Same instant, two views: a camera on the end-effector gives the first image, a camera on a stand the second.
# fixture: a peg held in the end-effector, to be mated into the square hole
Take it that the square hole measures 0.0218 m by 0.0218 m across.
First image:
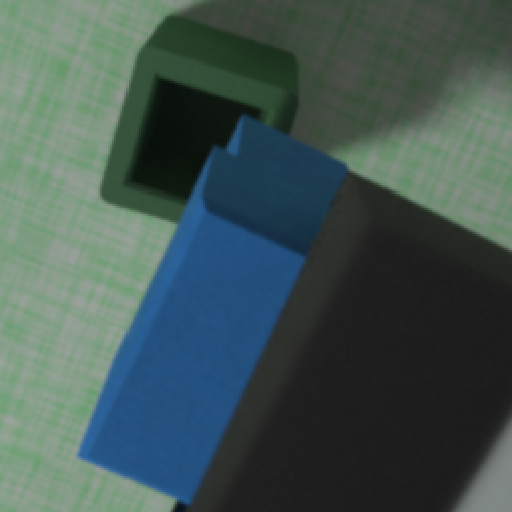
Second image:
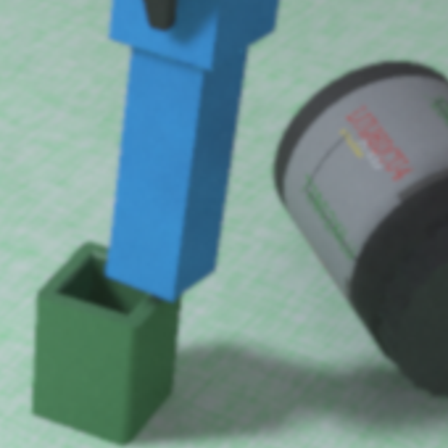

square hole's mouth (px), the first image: (198, 148)
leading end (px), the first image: (270, 190)
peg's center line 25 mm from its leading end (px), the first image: (271, 221)
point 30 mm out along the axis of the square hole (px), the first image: (184, 194)
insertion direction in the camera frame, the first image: [0.00, -0.33, 0.94]
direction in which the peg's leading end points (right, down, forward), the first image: [-0.02, -0.25, 0.97]
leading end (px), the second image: (160, 273)
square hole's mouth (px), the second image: (110, 283)
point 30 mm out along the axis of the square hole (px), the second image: (117, 192)
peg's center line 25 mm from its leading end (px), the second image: (171, 191)
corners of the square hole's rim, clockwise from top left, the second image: (93, 253), (163, 274), (128, 314), (57, 291)
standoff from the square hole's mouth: 9.1 mm
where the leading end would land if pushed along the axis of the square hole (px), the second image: (158, 300)
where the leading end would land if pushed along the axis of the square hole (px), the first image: (271, 176)

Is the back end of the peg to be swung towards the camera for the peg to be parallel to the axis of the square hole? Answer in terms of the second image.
yes

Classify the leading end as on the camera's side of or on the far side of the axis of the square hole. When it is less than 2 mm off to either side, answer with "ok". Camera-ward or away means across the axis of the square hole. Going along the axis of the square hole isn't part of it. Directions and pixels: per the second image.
camera's side

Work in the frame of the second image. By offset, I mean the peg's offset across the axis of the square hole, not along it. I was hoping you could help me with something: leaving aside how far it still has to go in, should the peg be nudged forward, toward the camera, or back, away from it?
back

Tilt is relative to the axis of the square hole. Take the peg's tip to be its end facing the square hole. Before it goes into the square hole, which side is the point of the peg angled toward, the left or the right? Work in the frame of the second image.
It's angled toward the left.

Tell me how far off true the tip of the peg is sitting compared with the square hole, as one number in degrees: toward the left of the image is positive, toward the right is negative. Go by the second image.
2°

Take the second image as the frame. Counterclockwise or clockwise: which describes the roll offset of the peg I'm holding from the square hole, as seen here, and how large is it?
Clockwise, 8°.
